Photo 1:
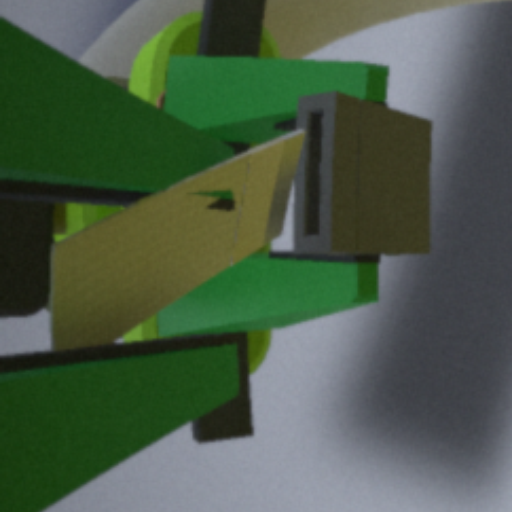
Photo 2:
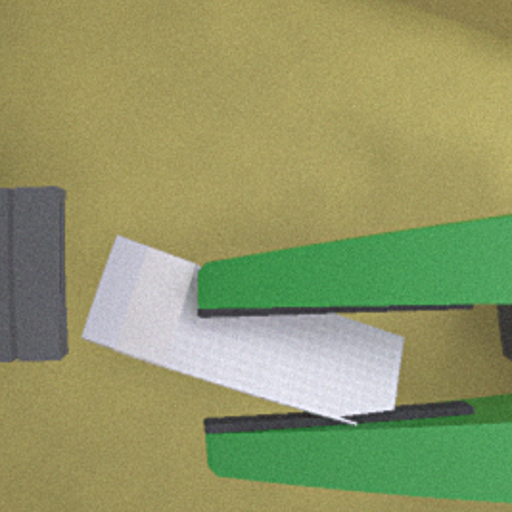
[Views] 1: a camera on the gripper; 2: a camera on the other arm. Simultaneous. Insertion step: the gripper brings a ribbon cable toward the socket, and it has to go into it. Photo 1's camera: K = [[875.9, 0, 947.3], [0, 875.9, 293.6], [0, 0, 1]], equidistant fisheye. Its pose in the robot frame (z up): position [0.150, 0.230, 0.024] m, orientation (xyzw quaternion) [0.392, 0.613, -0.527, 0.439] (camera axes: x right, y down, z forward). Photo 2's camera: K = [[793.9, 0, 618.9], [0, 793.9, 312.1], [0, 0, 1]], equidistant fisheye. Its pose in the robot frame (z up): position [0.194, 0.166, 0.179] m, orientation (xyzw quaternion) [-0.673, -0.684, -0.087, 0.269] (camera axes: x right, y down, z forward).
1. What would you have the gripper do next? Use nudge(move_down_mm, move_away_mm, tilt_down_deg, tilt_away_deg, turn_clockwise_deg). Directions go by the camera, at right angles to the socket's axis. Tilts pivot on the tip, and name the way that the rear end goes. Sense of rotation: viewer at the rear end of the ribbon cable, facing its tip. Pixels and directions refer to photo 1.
nudge(-1.5, 0.4, -19, 6, -29)

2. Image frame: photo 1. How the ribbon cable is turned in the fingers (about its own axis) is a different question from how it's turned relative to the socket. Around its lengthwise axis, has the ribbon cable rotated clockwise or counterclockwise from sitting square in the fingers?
Clockwise
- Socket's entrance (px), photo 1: (312, 172)
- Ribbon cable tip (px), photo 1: (290, 182)
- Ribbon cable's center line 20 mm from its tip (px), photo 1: (178, 242)
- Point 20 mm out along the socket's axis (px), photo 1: (196, 154)
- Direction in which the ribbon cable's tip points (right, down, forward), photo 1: [-0.09, -0.37, 0.92]
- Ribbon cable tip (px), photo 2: (99, 285)
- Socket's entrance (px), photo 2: (61, 272)
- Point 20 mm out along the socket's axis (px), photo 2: (233, 268)
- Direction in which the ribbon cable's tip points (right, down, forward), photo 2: [-0.79, -0.31, -0.54]
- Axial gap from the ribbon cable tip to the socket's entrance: 4.4 mm
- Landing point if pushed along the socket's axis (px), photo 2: (61, 286)
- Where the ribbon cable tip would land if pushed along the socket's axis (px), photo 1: (313, 186)
